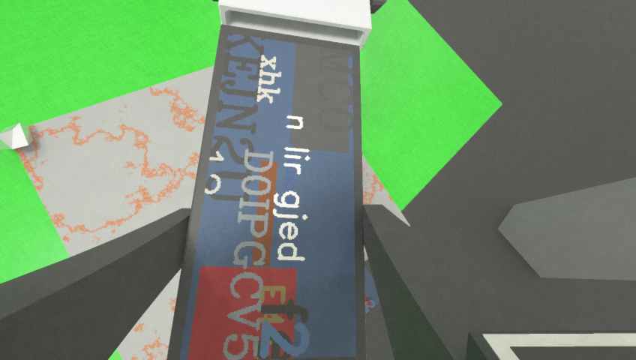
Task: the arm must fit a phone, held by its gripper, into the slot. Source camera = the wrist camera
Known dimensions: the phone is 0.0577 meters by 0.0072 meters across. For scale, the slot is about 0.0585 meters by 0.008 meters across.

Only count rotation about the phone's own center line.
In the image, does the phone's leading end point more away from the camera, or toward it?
Away
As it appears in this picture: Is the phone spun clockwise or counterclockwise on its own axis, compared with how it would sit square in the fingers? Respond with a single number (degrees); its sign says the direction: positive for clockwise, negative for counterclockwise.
12
